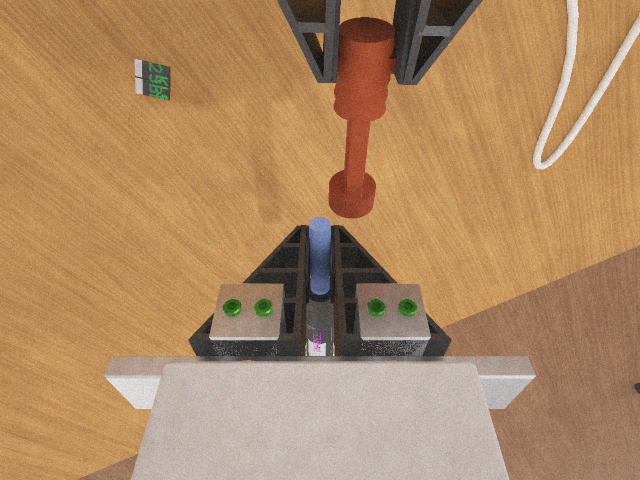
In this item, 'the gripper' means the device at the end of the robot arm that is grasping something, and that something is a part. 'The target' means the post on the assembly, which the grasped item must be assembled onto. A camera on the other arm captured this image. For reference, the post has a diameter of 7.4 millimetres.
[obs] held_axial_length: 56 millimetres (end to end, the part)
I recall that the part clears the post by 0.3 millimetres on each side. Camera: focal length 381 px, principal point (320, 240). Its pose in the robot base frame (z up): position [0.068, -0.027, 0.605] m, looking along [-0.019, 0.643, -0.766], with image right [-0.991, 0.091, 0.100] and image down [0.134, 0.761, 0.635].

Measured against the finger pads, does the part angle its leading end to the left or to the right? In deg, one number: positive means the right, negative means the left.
2
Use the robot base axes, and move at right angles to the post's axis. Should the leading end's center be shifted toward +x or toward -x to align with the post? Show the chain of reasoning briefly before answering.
Move to the right ≈ -10.1 mm, along [-0.98, 0.09, 0.15]
Move away from the viewer ≈ -7.3 mm, along [-0.16, -0.04, -0.99]
x: -10.1 × -0.98 + -7.3 × -0.16 = 11.1 mm
Answer: +x
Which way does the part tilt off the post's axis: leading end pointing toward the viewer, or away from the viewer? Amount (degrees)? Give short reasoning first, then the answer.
If it were straight, the part would be seen about 53° from end-on
It's seen about 43° from end-on
Its rear end leans 53 - 43 = 10° toward the viewer, so its leading end points away from the viewer
Answer: Away, 10°
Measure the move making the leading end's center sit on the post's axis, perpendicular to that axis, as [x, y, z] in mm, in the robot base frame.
[11.1, -0.6, 5.7]
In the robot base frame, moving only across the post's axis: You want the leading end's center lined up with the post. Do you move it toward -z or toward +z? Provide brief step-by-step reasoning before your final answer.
Move to the right ≈ -10.1 mm, along [-0.98, 0.09, 0.15]
Move away from the viewer ≈ -7.3 mm, along [-0.16, -0.04, -0.99]
z: -10.1 × 0.15 + -7.3 × -0.99 = 5.7 mm
Answer: +z
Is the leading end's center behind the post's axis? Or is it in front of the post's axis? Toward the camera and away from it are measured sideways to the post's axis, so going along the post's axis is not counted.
Behind
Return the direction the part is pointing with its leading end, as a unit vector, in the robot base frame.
[0.06, 0.97, -0.22]
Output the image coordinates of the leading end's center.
(350, 202)
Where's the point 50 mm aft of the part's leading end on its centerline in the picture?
(364, 54)
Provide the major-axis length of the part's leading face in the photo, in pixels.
45 px
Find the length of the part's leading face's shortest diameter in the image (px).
33 px
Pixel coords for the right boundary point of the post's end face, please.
(331, 224)
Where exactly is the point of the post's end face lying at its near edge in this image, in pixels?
(319, 231)
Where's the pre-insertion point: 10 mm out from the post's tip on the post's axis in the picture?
(319, 199)
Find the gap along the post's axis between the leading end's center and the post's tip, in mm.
3.9 mm
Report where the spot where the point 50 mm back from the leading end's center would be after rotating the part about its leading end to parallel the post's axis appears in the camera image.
(362, 40)
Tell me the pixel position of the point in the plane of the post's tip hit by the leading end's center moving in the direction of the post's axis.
(350, 211)
